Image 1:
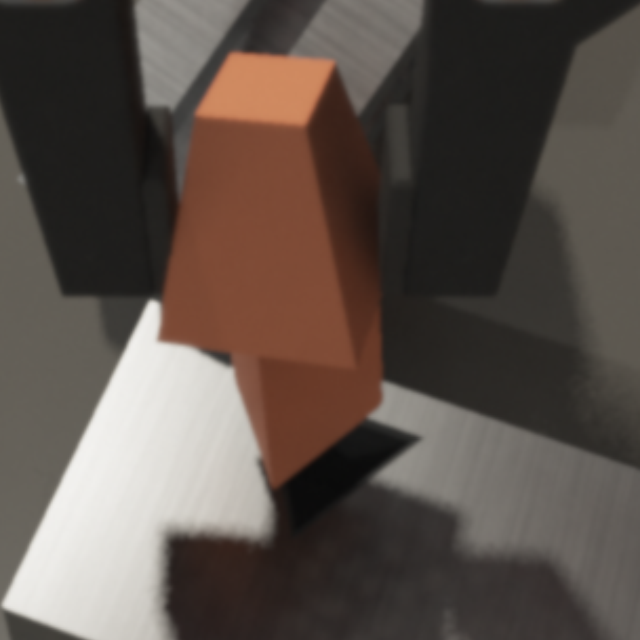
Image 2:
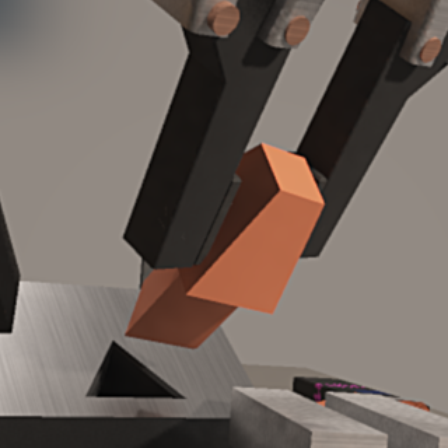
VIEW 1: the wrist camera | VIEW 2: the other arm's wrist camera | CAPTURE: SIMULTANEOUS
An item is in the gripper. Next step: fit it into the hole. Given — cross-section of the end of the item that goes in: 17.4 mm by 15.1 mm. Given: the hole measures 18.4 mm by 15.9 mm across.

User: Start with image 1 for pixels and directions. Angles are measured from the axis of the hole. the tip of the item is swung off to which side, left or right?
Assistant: right

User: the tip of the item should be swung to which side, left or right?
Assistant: left

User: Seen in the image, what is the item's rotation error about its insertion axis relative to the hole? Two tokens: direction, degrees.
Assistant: anticlockwise 4

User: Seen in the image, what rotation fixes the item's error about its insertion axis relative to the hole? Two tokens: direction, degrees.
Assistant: clockwise 4

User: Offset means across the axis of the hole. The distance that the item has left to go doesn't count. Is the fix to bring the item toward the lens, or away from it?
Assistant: Away from the lens, 3.3 mm.

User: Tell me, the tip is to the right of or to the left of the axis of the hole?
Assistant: Left

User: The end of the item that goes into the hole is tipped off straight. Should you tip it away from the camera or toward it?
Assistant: away

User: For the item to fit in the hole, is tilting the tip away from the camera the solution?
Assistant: Yes
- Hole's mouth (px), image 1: x=325, y=450
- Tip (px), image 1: x=296, y=427
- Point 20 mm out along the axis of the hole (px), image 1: x=345, y=368
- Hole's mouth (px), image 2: x=128, y=377
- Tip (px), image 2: x=153, y=323
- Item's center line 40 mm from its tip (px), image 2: x=279, y=188
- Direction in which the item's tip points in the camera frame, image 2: [-0.59, 0.59, 0.55]
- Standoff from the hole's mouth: 10.7 mm
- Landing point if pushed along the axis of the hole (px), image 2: x=139, y=365
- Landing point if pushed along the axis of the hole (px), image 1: x=288, y=468

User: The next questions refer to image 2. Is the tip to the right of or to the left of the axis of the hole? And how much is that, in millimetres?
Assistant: Right, 1.2 mm
